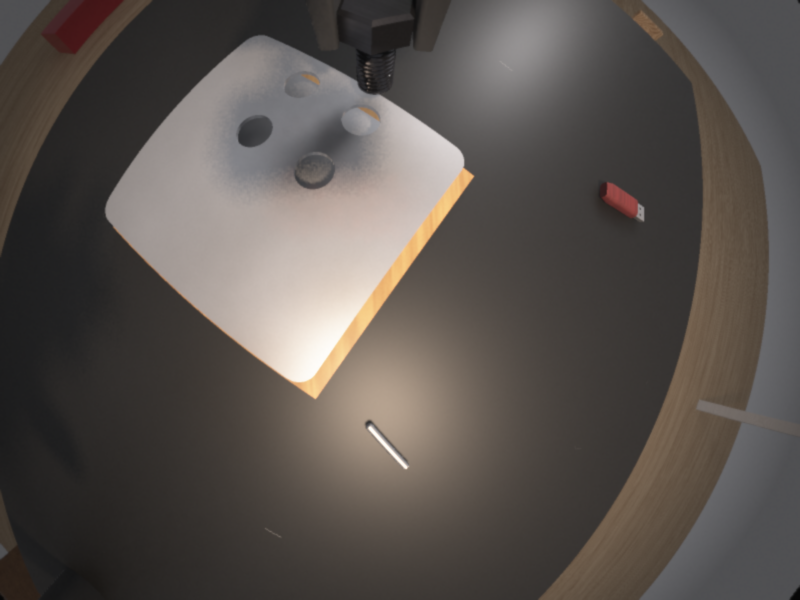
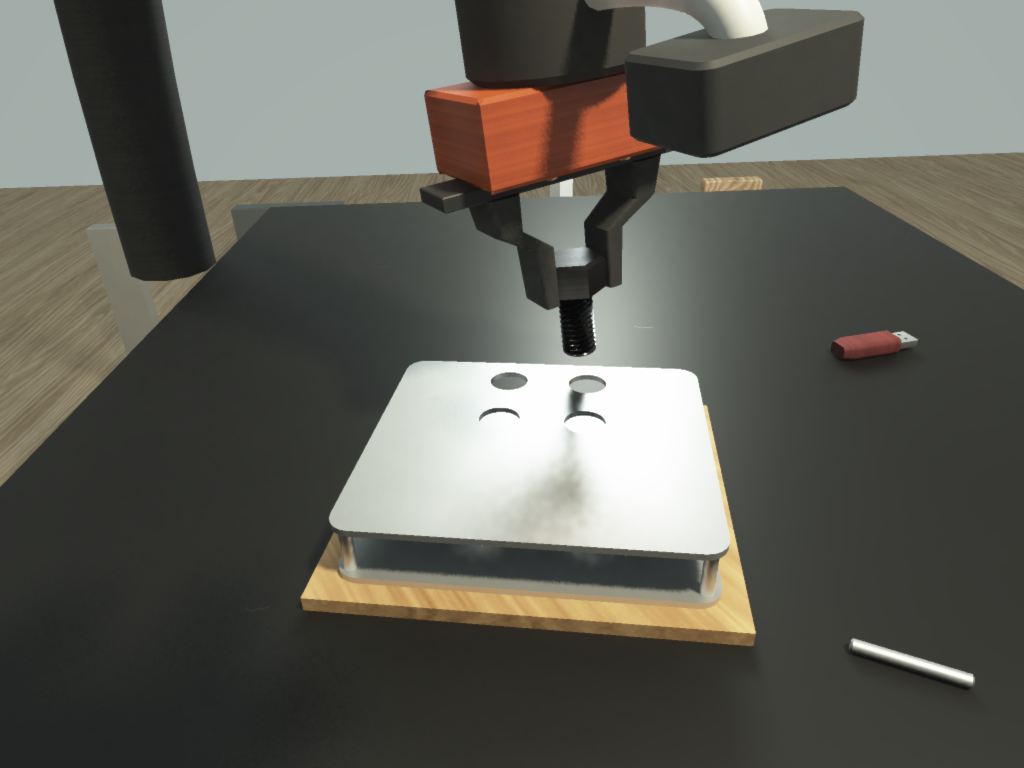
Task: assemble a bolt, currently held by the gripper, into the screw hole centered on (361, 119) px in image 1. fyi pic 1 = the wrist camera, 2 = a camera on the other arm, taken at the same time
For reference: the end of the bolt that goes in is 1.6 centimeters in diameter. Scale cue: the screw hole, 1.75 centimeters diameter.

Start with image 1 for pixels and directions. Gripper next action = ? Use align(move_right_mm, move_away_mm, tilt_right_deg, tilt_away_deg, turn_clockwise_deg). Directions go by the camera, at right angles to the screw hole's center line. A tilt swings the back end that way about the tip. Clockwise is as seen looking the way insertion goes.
align(-3.7, -14.6, 5, -2, 0)
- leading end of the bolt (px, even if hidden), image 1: [375, 82]
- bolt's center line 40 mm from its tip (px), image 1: [377, 13]
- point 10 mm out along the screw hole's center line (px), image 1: [362, 107]
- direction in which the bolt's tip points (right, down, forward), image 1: [-0.07, 0.04, 1.00]
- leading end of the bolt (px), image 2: [579, 349]
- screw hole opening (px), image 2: [587, 383]
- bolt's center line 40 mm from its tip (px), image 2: [572, 269]
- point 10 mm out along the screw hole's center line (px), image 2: [588, 364]
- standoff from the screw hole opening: 10.2 mm
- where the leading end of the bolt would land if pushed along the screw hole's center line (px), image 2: [579, 368]
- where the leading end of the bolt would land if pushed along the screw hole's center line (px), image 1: [372, 95]
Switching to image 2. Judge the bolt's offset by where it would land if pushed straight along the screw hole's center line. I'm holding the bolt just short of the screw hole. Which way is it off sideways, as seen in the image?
Left.
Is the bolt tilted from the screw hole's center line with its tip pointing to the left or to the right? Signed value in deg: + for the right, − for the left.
5
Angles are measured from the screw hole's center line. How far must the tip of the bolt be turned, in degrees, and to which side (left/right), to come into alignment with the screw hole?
5 degrees, left
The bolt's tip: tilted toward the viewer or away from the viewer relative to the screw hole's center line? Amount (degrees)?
away, 1°
